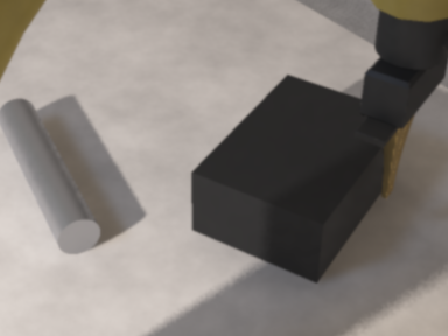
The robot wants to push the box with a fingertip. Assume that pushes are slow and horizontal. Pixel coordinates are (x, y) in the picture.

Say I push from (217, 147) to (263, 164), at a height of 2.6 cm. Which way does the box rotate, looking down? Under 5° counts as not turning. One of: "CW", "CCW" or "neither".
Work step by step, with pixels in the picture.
In the picture, it goes mostly right.
The center of mass is at (301, 171). Projected to the push's height, it's at (300, 176).
The push's line passes through the center of mass.
Pushing right, through the center of mass, slides it with almost no turn.
Answer: neither
